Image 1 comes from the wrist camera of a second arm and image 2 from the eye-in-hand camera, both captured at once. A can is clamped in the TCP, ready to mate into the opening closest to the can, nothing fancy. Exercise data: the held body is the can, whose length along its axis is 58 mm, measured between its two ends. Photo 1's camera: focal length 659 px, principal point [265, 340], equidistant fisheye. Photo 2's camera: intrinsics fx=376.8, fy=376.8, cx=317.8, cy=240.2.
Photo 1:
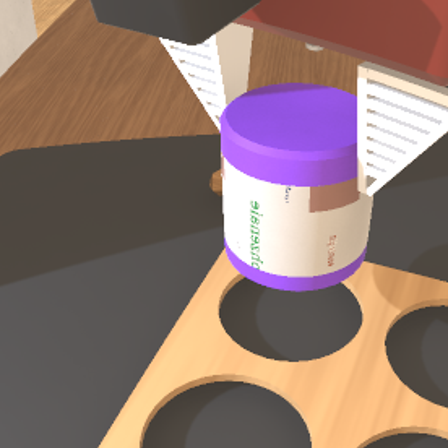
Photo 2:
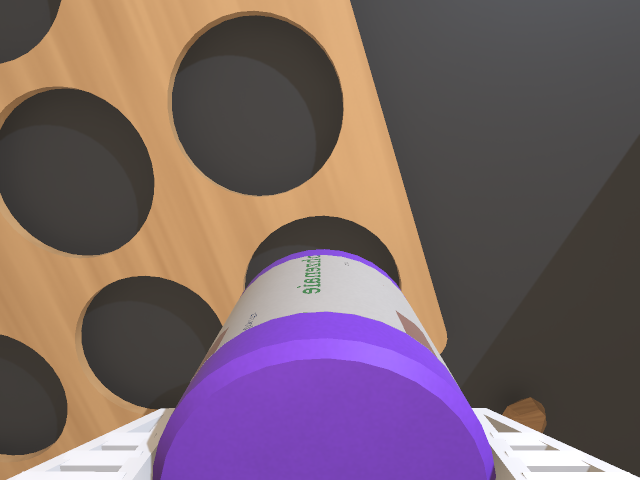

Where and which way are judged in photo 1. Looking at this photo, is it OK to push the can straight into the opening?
Yes. It's lined up and straight, so push it straight in.
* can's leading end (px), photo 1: [295, 247]
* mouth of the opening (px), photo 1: [291, 306]
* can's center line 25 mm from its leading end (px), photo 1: [297, 193]
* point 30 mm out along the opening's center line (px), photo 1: [293, 250]
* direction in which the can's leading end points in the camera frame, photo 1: [0.00, 0.68, 0.73]
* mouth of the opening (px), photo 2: [322, 294]
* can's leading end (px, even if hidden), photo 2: [322, 334]
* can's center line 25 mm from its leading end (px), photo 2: [322, 382]
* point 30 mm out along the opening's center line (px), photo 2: [322, 329]
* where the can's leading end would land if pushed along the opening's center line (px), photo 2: [322, 297]
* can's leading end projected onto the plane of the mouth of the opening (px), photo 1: [292, 305]
